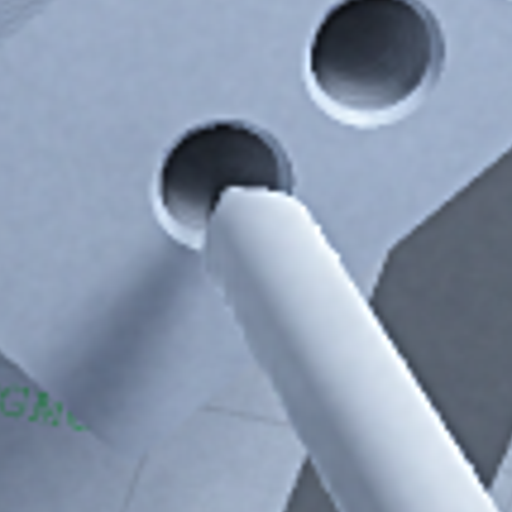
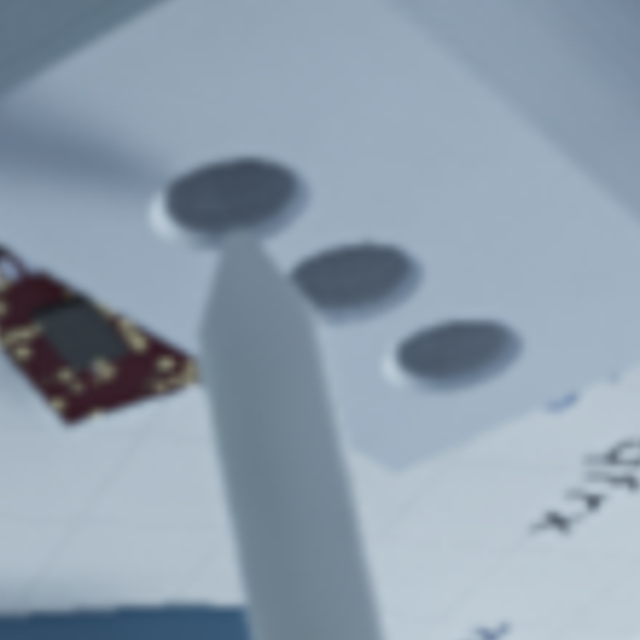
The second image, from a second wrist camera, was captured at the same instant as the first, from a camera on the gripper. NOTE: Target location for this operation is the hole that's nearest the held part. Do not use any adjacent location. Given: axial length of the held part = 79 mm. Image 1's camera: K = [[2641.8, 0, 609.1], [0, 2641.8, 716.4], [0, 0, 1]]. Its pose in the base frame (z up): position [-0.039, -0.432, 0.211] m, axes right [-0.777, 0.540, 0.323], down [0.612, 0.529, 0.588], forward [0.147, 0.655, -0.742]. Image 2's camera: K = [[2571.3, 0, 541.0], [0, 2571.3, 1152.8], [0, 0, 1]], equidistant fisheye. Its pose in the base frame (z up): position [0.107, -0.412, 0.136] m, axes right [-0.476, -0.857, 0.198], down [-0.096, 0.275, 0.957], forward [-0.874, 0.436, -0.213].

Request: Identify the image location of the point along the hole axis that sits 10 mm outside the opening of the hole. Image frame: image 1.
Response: [254, 251]
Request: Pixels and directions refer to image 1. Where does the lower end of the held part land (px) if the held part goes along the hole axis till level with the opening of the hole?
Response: [225, 184]
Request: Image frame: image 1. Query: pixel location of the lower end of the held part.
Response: [233, 200]
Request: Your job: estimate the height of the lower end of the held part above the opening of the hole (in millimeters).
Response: 3 mm
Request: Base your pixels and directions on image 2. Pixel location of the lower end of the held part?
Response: [238, 238]
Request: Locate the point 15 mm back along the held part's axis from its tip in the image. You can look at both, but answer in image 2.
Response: [279, 440]
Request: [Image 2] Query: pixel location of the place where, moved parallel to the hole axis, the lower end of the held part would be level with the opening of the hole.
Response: [232, 206]
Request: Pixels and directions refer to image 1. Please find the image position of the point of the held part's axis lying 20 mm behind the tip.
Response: [309, 330]
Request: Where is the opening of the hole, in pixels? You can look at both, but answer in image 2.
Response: [230, 205]
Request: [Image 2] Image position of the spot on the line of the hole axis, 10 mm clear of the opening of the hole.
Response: [254, 333]
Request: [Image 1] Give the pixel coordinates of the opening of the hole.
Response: [222, 186]
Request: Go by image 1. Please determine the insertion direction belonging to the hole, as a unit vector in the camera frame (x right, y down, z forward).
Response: [-0.32, -0.59, 0.74]
